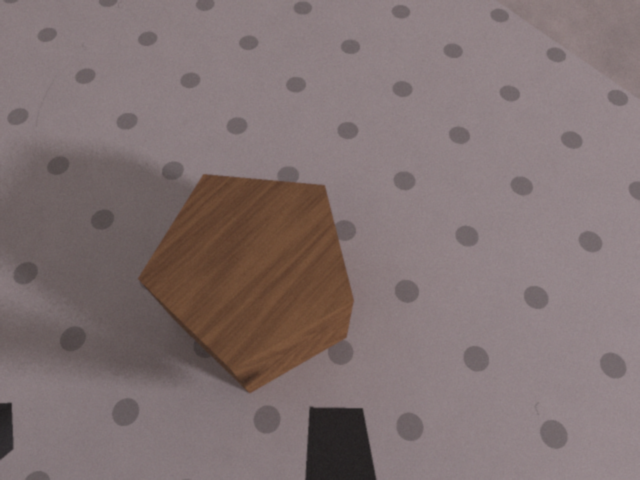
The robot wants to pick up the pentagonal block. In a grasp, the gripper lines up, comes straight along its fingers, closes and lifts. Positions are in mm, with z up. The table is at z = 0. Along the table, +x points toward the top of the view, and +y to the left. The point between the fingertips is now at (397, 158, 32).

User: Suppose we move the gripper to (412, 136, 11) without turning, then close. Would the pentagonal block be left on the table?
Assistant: Yes.

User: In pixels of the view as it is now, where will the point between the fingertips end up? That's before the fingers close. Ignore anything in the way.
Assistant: (254, 385)

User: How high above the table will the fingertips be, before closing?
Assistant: 11 mm
